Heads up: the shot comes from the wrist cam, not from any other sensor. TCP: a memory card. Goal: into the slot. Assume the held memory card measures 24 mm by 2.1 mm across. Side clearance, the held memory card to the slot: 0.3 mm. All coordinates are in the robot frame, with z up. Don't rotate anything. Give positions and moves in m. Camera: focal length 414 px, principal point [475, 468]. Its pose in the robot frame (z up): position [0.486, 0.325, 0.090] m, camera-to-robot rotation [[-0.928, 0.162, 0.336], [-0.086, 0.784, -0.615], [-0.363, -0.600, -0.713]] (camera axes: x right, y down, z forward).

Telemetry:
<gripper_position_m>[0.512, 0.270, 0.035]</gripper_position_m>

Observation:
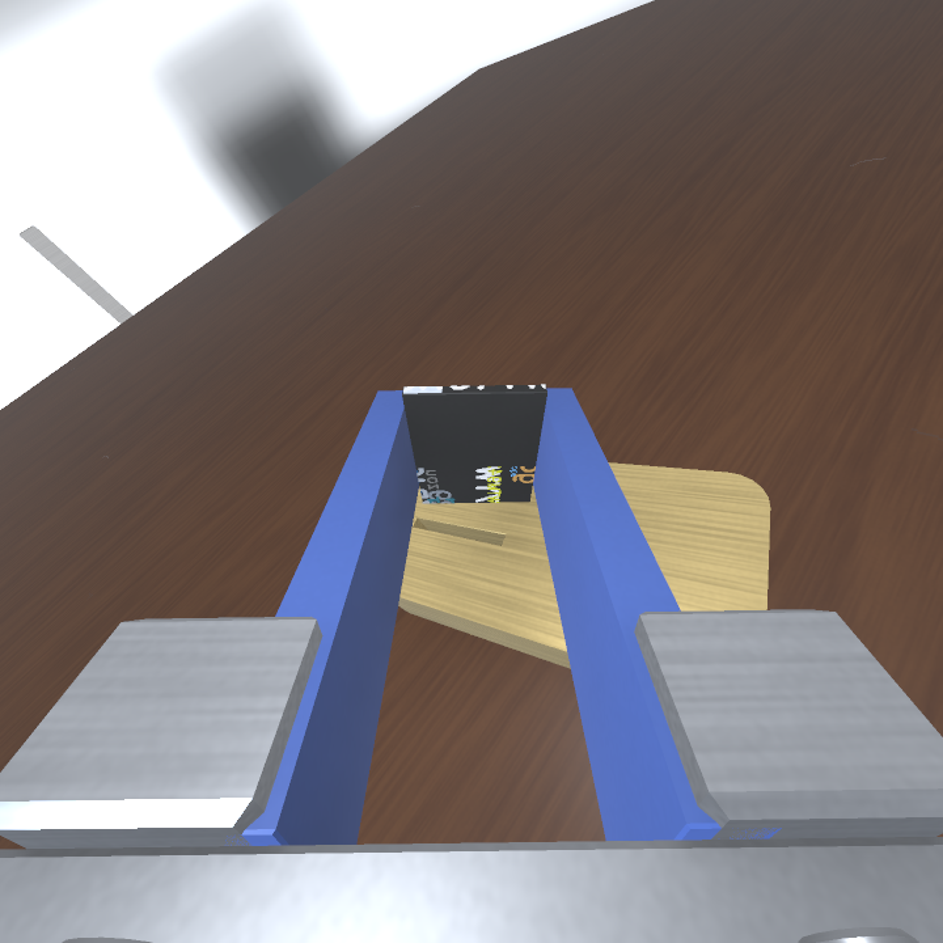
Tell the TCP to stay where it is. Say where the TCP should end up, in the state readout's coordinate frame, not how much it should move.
[0.512, 0.270, 0.035]
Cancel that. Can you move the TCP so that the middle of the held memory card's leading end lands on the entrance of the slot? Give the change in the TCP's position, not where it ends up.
[0.006, 0.005, -0.004]
